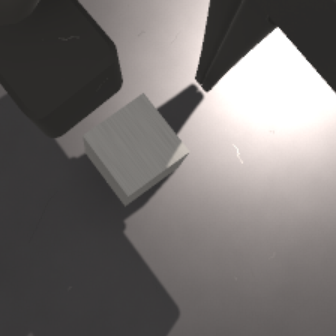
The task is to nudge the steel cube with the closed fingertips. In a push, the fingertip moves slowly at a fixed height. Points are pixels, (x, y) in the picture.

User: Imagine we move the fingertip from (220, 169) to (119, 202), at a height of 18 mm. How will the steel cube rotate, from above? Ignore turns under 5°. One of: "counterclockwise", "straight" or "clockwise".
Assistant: clockwise
